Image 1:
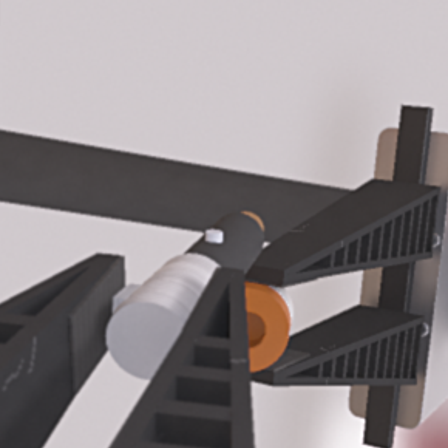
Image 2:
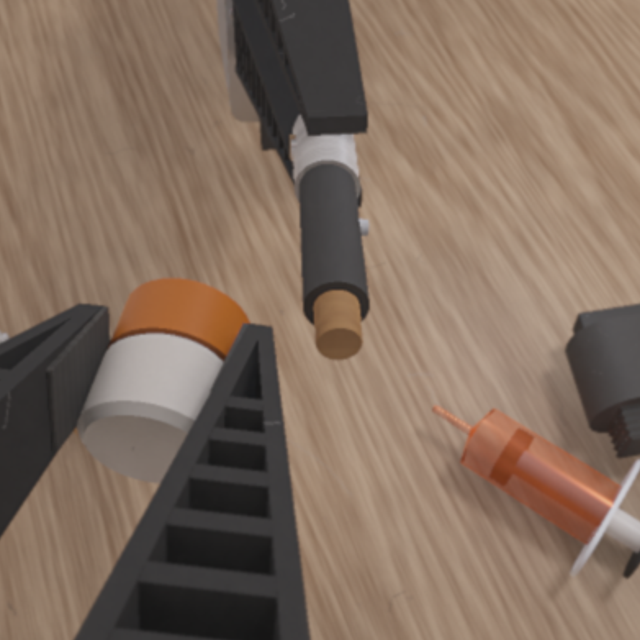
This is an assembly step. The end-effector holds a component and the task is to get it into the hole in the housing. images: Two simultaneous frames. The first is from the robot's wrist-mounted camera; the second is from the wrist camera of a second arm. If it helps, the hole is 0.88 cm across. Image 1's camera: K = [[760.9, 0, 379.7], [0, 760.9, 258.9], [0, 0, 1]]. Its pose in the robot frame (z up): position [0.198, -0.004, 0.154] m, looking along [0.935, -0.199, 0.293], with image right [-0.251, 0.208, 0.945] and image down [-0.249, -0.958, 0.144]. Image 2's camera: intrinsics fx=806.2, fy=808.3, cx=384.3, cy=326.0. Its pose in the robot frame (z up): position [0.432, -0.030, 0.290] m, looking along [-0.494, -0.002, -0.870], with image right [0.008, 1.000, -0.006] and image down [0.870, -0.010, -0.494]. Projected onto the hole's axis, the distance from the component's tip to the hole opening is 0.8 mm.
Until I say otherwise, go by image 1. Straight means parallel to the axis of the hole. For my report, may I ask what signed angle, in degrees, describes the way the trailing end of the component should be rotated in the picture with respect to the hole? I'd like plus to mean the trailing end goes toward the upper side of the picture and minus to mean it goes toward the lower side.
+9°

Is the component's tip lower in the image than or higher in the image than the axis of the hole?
higher

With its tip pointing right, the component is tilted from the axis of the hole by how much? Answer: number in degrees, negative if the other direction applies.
+7

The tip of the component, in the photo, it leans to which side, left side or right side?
right

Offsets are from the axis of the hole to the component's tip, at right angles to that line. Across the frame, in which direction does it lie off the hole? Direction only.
right

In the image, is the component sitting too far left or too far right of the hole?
Right
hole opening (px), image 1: (246,330)
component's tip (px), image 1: (247,228)
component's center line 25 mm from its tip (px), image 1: (220,259)
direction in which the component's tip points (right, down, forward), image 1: [0.04, -0.28, 0.96]
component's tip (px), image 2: (339,344)
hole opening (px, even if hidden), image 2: (189,322)
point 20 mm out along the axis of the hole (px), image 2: (217,237)
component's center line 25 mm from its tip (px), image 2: (331,248)
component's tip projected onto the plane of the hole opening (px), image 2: (338,348)
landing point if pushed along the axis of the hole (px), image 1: (247,227)
